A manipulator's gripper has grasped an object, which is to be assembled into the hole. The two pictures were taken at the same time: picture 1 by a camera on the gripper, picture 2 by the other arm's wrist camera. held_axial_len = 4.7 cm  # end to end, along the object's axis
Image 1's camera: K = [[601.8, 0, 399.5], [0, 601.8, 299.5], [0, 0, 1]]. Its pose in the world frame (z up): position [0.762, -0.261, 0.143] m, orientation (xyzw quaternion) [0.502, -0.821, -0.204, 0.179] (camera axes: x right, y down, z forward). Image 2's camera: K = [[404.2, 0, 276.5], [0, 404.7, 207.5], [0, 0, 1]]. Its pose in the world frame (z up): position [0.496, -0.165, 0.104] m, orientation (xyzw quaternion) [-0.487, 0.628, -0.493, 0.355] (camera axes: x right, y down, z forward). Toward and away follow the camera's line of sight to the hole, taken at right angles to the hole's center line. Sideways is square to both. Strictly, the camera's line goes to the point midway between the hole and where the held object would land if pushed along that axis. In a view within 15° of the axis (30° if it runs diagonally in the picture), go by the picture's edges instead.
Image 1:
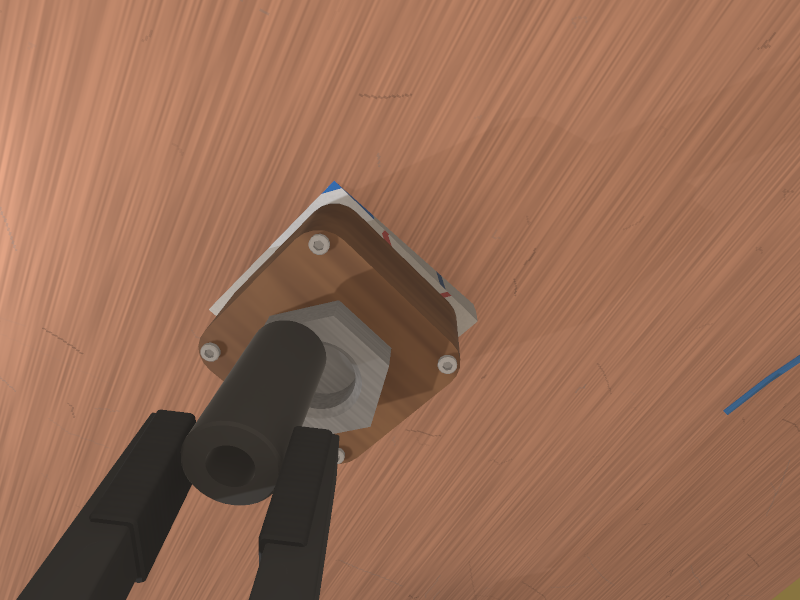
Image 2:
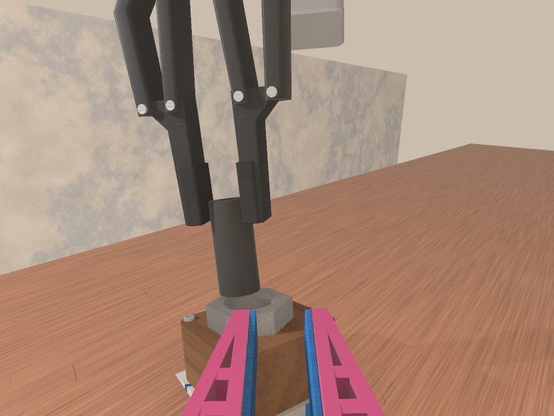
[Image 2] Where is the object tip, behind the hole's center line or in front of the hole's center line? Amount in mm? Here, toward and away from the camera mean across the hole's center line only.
Behind, 10.9 mm

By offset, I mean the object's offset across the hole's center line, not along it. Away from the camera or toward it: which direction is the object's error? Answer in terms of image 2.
Away from the camera.

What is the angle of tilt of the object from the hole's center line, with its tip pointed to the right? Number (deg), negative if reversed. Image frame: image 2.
2

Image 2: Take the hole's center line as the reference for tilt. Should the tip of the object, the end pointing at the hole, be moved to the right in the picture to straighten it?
No

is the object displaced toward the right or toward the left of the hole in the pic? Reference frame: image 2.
toward the left
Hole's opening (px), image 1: (317, 380)
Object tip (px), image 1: (288, 355)
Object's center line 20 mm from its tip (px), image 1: (267, 394)
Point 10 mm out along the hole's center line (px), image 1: (310, 400)
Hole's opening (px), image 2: (249, 300)
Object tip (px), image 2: (240, 290)
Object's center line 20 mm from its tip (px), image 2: (235, 252)
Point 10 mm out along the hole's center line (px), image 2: (247, 280)
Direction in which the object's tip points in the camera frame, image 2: [0.11, 0.99, 0.10]
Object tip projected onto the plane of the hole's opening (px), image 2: (240, 294)
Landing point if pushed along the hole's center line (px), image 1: (290, 351)
